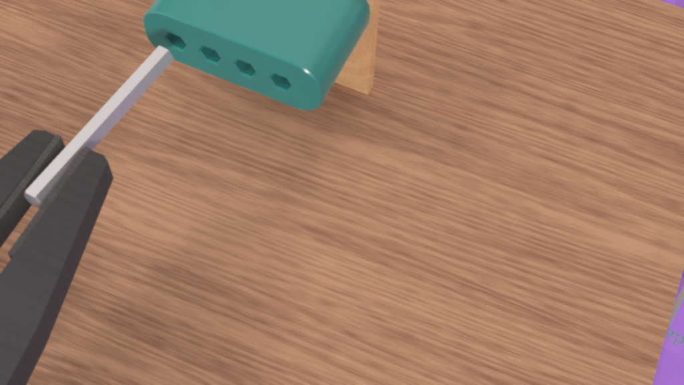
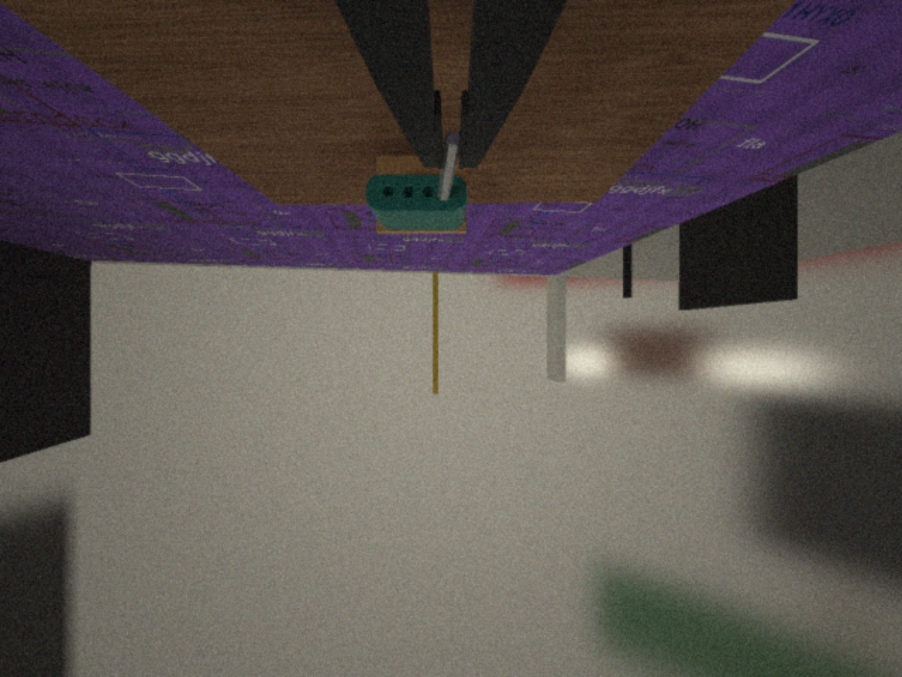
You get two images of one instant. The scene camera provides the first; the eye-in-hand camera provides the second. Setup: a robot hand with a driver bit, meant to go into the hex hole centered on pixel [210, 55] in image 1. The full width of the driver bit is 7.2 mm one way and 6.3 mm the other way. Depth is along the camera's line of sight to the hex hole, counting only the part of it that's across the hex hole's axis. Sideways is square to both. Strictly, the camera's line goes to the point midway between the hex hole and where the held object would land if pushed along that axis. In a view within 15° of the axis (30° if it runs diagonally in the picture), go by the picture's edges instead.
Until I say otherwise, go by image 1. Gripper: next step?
Swing the driver bit's rear end 6° right, pivoting on its tip. Shift the driver bit 11.8 mm right and 1.9 mm to the far side. Then guide it straight in.
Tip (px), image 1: (165, 53)
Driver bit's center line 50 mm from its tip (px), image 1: (65, 164)
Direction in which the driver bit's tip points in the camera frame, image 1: [0.49, -0.71, 0.50]
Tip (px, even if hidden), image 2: (443, 195)
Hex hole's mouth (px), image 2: (428, 190)
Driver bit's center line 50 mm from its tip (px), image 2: (450, 154)
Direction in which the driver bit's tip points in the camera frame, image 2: [-0.08, -0.05, 0.99]
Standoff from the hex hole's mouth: 9.9 mm
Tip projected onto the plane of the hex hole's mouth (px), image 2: (443, 201)
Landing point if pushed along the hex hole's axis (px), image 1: (181, 31)
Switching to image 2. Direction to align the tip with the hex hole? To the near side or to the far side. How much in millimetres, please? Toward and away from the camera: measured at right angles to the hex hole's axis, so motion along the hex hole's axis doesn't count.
Far side, 8.0 mm
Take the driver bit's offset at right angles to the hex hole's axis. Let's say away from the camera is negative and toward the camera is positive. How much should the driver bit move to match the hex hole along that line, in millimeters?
-8.0 mm
